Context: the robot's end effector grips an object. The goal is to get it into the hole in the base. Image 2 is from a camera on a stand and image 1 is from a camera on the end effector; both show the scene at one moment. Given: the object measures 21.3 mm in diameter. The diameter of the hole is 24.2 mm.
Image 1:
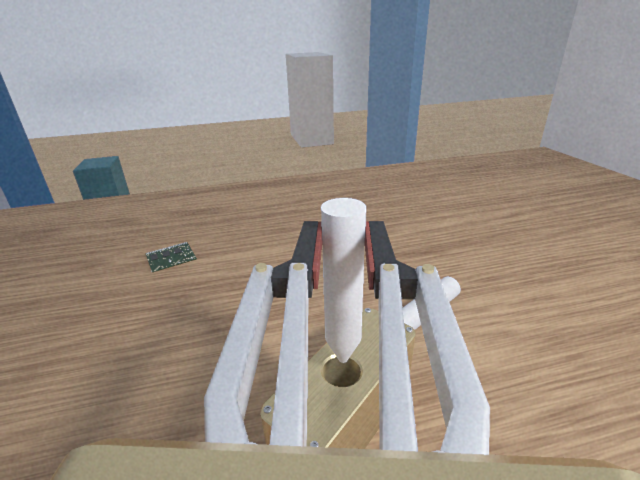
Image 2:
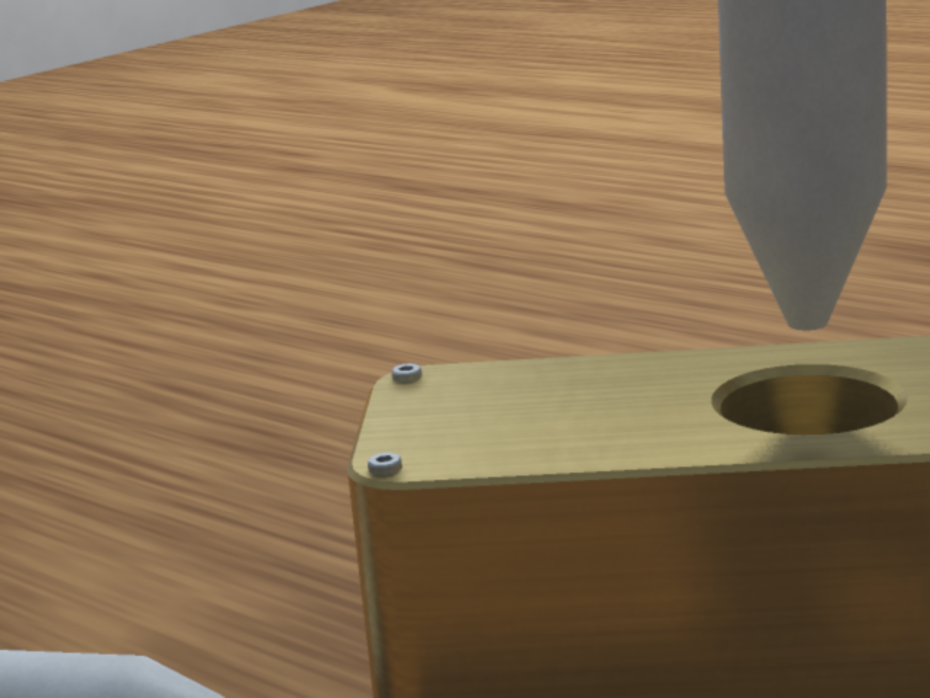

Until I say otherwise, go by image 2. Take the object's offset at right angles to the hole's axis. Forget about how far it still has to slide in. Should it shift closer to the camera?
Yes
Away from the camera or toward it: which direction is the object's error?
Away from the camera.
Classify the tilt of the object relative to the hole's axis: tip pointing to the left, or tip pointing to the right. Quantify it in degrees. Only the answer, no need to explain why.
0 degrees
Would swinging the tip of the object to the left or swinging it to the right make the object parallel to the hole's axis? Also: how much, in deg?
0 degrees
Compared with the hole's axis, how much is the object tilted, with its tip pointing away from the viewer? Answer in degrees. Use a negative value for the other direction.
0
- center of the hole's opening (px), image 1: (341, 369)
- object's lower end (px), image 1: (343, 359)
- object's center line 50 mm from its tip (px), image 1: (343, 294)
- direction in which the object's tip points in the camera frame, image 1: [0.03, 0.87, 0.50]
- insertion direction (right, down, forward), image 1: [0.03, 0.87, 0.50]
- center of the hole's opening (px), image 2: (808, 397)
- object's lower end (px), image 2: (807, 324)
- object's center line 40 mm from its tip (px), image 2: (802, 31)
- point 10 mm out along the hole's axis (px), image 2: (807, 329)
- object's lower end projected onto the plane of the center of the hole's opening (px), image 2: (808, 394)
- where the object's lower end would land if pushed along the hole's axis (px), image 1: (343, 371)
